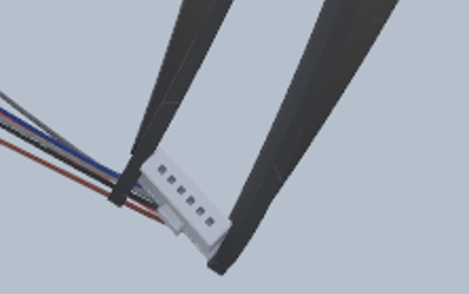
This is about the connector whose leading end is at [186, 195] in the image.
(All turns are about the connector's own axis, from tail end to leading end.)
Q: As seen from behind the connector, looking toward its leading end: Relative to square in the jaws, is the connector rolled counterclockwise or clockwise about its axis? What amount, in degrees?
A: counterclockwise, 15°
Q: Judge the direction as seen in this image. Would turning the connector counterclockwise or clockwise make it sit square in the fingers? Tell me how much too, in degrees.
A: counterclockwise, 15°
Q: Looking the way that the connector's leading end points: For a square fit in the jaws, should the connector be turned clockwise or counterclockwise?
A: clockwise
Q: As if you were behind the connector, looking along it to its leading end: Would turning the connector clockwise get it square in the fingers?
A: yes
